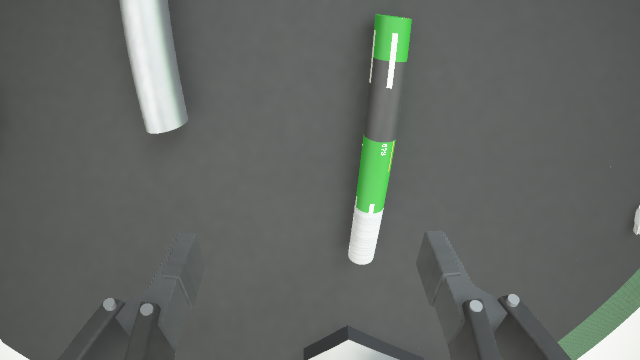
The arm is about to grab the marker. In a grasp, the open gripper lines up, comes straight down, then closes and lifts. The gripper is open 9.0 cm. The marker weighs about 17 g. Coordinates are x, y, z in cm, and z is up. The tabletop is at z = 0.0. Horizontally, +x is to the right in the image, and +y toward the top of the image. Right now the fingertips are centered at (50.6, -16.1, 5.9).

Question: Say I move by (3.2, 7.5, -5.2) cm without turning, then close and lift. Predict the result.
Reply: It's held firmly, and lifts cleanly.

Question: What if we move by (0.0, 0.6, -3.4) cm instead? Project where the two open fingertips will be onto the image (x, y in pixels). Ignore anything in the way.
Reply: (217, 191) and (402, 190)

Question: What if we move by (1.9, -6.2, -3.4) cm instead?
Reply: (269, 284) and (415, 280)
